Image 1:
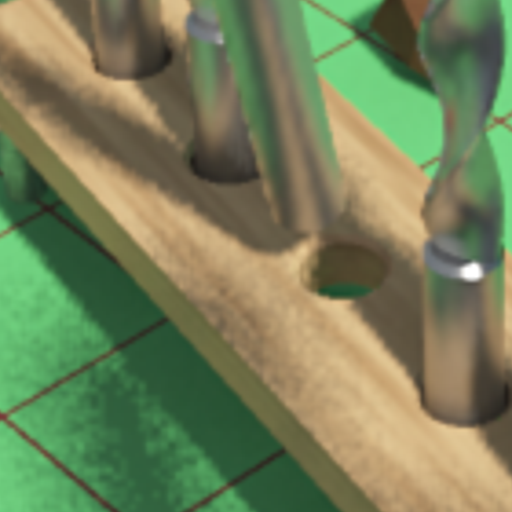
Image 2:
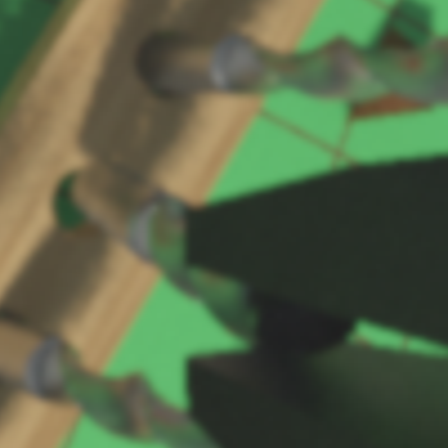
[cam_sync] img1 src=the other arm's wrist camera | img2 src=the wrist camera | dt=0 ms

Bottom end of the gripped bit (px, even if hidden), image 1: (308, 204)
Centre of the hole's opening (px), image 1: (342, 266)
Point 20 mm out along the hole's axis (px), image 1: (335, 112)
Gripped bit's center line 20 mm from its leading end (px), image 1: (279, 88)
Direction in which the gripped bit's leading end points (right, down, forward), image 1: [0.12, 0.57, 0.81]
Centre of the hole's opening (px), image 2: (84, 201)
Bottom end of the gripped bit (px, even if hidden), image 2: (102, 188)
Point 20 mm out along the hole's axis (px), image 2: (157, 216)
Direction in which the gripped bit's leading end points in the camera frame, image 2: [-0.07, -0.02, 1.00]
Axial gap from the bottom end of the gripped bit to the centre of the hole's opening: 9.0 mm
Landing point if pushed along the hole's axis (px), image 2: (71, 183)
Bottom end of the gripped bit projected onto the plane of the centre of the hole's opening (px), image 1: (312, 271)
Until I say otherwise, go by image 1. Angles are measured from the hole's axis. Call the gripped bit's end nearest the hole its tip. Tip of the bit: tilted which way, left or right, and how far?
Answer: 6° to the right
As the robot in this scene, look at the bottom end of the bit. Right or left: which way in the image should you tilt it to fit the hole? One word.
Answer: left
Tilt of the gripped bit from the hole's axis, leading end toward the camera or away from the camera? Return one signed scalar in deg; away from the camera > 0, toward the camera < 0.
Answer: 17
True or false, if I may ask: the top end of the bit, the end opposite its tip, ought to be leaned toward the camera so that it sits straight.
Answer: False
